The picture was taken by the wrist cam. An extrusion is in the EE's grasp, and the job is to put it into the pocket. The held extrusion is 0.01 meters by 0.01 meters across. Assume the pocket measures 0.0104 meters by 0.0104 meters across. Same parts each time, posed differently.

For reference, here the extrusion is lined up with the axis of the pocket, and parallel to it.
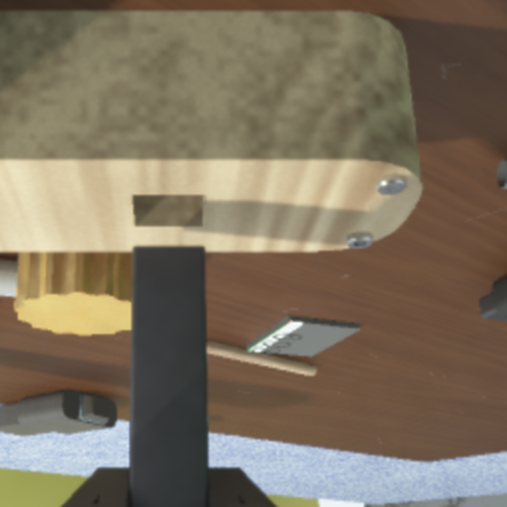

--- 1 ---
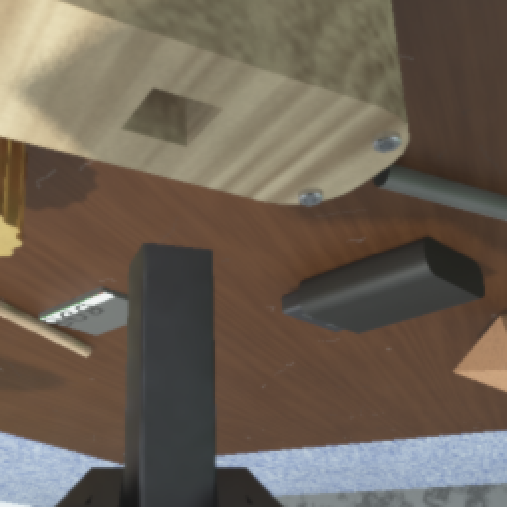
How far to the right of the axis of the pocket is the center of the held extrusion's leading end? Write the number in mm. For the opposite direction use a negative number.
0
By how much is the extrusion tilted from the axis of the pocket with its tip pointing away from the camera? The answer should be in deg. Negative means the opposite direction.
-2
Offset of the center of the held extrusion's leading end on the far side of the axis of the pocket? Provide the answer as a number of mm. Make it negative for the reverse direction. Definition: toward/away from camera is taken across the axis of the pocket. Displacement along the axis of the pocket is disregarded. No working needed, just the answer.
10
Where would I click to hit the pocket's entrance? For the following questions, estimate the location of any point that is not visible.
[171, 119]
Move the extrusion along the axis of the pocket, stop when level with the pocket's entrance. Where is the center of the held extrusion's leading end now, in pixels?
[168, 158]

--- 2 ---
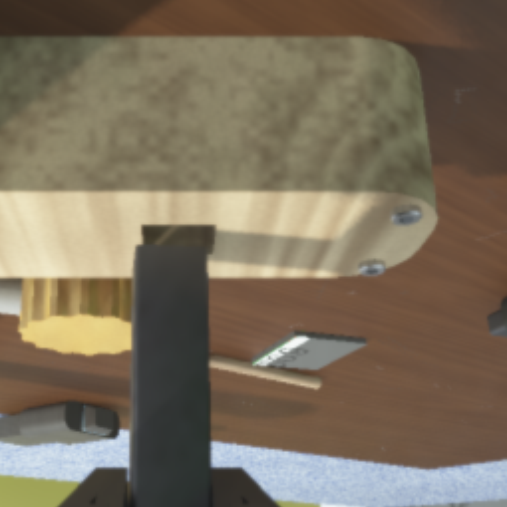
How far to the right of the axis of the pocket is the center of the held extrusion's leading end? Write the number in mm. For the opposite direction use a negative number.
-1
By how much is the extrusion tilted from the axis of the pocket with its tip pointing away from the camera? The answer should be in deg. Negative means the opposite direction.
0
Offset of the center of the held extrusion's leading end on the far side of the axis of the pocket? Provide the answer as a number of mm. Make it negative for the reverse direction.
1
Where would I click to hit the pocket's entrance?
[178, 240]
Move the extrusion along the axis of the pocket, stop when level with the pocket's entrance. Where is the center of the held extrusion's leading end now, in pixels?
[168, 242]

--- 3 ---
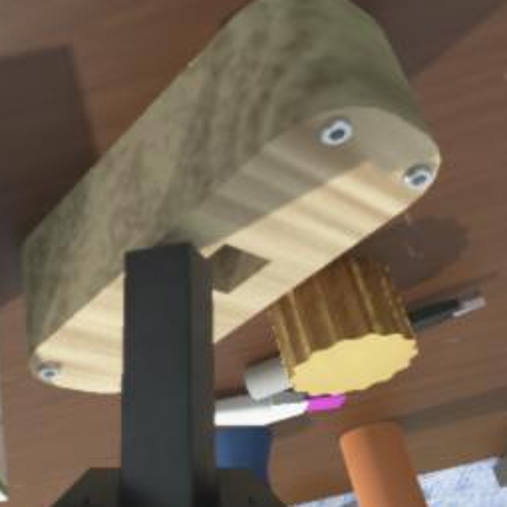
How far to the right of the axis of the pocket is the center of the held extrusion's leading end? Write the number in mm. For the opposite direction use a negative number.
-8
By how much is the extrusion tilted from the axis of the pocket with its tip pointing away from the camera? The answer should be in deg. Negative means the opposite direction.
-10
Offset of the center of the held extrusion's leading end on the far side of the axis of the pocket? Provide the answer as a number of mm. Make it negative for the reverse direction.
-10
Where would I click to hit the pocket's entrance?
[226, 270]
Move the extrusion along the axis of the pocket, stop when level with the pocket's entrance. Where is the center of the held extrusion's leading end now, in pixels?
[166, 244]

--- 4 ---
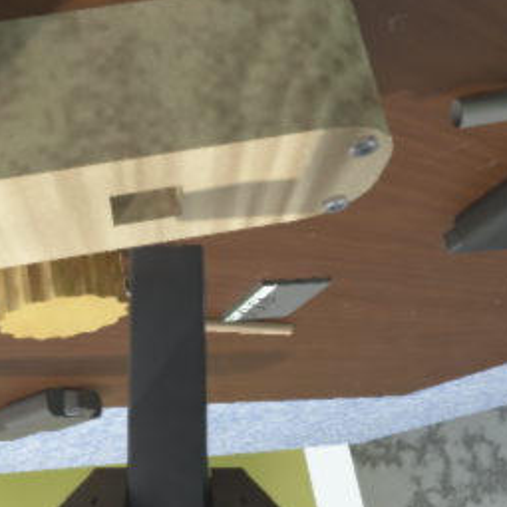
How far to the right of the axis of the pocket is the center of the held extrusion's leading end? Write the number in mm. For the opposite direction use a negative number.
2
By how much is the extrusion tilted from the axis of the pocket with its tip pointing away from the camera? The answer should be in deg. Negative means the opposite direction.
3
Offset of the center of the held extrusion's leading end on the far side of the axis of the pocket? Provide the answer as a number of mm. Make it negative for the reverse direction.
1
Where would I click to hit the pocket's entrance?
[146, 206]
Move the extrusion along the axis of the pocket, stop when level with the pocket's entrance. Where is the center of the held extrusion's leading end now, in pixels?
[159, 206]

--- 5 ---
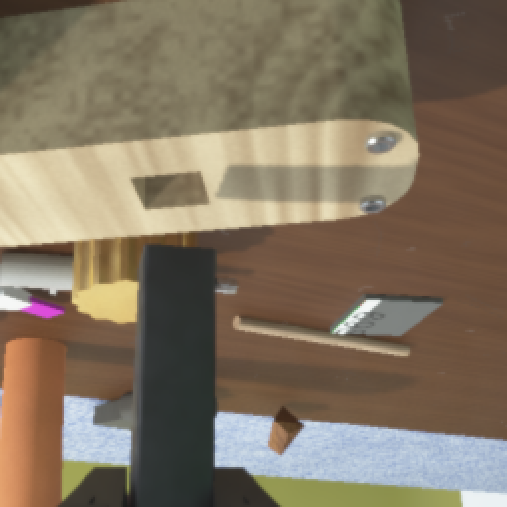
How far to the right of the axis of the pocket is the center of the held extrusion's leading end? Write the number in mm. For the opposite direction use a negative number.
1
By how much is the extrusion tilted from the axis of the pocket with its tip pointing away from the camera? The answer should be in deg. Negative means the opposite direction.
0
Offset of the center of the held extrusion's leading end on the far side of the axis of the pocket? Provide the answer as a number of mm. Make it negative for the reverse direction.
-2
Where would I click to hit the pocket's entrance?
[171, 191]
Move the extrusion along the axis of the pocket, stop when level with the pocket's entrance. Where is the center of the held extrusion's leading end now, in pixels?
[176, 183]

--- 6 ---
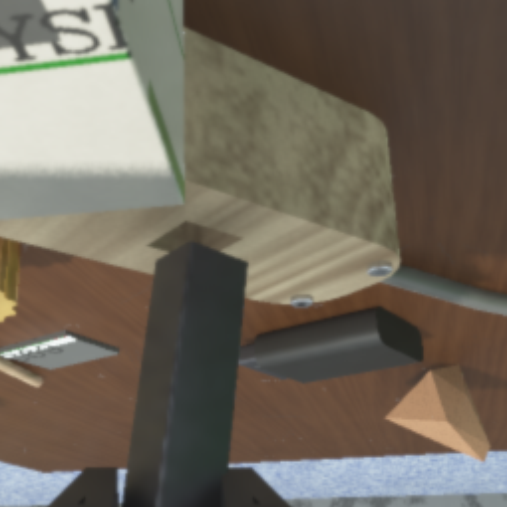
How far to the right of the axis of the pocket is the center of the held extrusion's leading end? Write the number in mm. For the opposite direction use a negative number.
1
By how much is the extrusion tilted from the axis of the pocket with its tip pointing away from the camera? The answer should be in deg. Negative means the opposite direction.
1
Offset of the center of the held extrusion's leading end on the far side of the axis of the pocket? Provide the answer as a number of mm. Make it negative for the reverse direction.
-3
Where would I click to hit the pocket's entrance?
[194, 242]
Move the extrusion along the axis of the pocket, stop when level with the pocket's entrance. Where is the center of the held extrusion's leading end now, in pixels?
[200, 232]

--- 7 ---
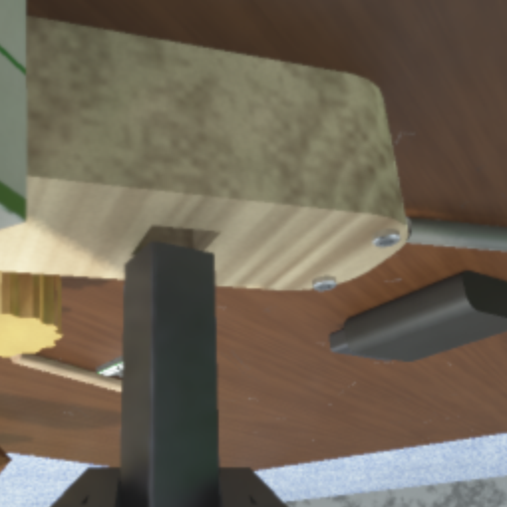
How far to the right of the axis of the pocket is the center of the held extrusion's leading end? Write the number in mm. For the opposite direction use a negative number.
-1
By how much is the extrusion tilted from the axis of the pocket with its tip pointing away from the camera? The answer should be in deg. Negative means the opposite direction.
0
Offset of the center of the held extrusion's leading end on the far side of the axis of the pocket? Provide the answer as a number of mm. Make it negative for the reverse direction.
-1
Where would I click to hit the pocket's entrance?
[174, 244]
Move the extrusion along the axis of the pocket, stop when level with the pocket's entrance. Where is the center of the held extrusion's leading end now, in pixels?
[167, 241]
